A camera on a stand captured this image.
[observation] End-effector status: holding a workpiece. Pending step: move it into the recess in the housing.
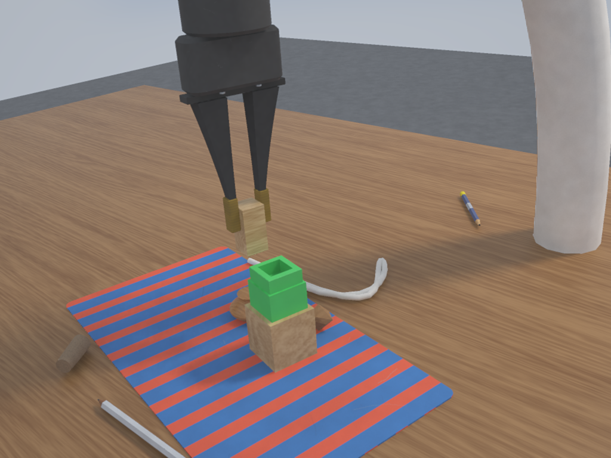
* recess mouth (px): [275, 267]
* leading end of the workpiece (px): [252, 249]
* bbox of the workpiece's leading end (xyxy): [236, 241, 268, 257]
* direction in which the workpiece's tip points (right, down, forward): [0.06, 0.90, 0.43]
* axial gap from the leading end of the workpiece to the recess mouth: 1.7 mm
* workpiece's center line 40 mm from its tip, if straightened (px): [247, 210]
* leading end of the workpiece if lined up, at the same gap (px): [275, 266]
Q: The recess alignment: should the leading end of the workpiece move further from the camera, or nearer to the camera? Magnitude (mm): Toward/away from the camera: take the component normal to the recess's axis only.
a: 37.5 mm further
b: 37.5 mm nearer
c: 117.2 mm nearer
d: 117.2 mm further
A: b
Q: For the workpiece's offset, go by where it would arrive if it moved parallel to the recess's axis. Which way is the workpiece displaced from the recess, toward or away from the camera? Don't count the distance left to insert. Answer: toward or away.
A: away
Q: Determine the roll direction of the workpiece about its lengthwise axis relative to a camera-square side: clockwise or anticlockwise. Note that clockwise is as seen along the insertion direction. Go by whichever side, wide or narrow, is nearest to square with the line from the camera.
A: anticlockwise
